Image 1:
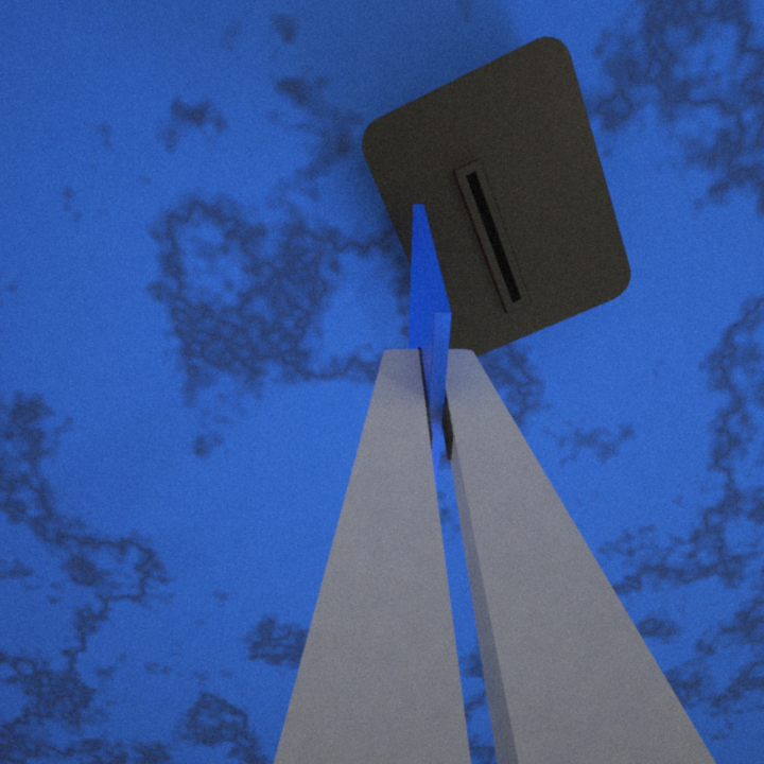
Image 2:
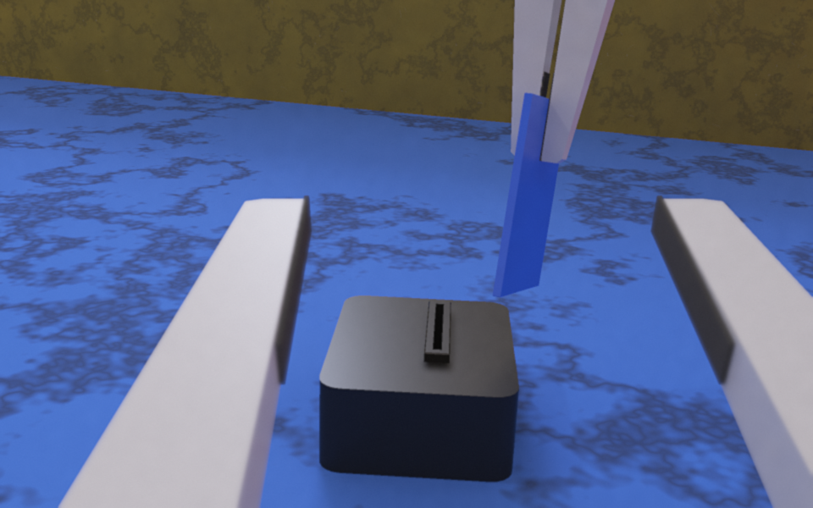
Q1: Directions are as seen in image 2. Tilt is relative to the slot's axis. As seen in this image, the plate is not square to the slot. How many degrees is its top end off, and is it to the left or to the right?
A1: 5.2 degrees, to the right
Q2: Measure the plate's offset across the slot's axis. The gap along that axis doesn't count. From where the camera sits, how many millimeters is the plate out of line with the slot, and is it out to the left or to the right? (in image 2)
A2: 27 mm, to the right
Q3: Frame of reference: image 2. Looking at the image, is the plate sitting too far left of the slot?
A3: No
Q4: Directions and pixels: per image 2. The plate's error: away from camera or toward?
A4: Toward the camera.
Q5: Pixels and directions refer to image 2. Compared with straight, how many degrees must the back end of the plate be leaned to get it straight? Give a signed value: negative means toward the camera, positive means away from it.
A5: -11.3°
